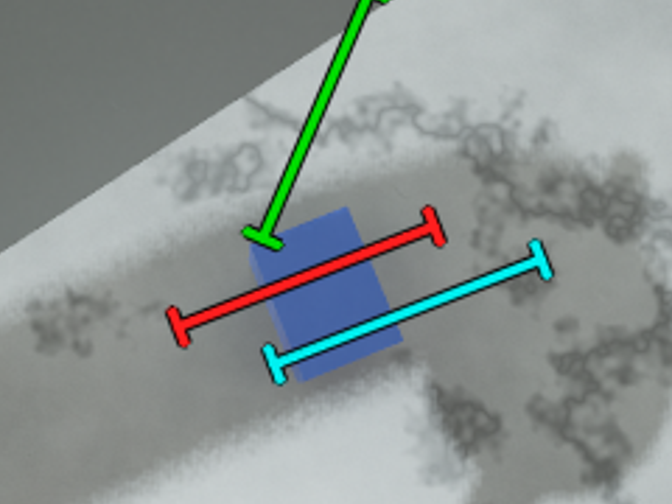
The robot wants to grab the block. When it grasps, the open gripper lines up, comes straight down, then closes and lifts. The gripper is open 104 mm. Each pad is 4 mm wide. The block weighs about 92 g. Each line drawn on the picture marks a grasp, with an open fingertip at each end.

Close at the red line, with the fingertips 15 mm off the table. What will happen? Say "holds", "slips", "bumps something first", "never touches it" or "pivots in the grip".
holds
